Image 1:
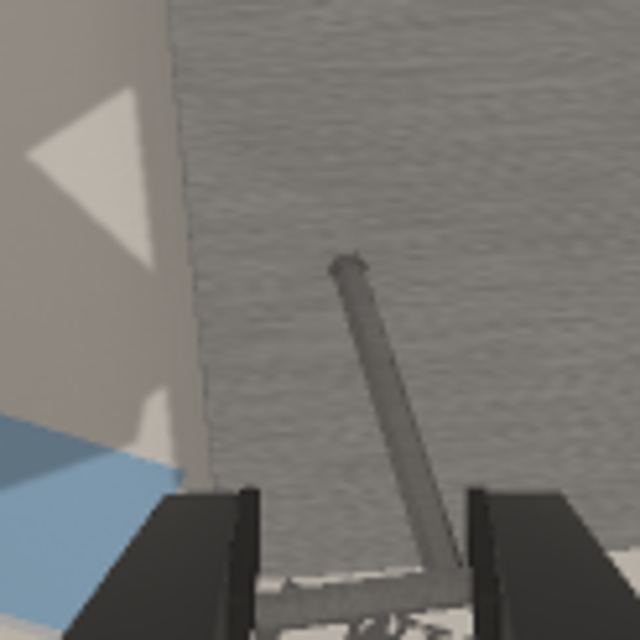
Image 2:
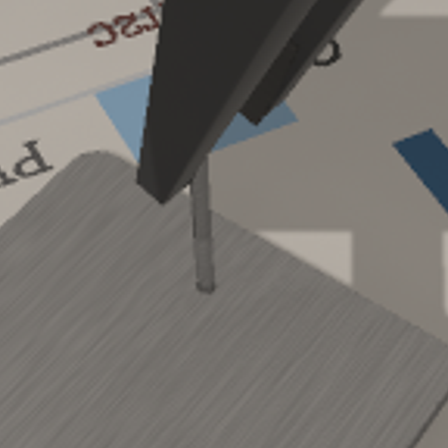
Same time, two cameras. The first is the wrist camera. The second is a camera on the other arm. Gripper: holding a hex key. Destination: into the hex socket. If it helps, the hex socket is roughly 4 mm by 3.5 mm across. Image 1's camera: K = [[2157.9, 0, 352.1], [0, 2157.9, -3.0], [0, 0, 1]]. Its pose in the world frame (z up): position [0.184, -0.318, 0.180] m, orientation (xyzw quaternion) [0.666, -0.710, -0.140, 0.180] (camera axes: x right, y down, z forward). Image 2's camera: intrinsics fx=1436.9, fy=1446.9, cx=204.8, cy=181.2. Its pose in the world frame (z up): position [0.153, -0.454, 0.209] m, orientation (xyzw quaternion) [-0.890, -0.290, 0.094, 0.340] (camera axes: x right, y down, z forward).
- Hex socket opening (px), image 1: (348, 269)
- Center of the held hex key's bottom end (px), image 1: (350, 278)
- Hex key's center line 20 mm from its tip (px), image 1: (391, 403)
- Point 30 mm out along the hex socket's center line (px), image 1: (372, 466)
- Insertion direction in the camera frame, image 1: [-0.07, -0.44, 0.90]
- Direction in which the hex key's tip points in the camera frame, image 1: [-0.18, -0.43, 0.88]
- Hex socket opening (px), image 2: (206, 285)
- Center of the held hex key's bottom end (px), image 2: (205, 280)
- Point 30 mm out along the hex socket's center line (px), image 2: (211, 172)
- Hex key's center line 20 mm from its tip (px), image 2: (201, 215)
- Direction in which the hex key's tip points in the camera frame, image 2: [0.04, 0.59, 0.80]
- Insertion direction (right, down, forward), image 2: [-0.03, 0.66, 0.75]
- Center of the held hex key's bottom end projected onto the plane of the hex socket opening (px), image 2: (205, 286)
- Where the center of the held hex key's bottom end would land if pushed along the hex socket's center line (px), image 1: (349, 269)
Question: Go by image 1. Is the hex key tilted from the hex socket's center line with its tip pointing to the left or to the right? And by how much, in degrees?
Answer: Left, 6°
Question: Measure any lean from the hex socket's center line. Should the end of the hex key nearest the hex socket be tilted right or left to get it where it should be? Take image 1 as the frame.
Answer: right
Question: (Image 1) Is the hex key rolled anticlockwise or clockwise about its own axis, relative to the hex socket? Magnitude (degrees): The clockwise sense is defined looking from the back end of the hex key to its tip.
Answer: Unclear from this view: probably between 32° clockwise and 10° anticlockwise. I'd look again from closer, or from another side.
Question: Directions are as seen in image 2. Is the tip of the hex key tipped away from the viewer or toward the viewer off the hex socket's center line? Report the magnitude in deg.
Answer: Away, 5°
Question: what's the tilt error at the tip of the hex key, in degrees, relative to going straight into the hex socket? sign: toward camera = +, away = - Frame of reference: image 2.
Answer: -5°
